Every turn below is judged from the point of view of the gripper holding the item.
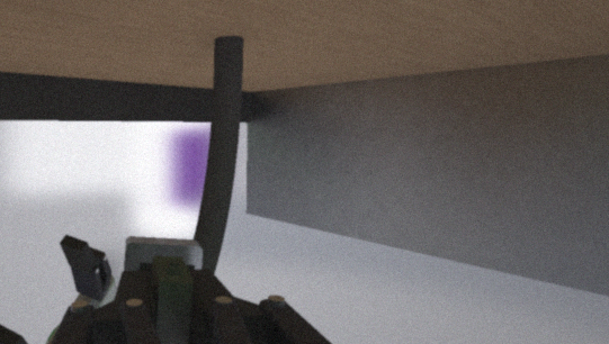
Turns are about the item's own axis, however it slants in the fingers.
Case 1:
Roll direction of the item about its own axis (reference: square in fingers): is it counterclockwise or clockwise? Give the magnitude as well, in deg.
Clockwise, 4.4°
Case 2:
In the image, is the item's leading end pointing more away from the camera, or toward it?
Away
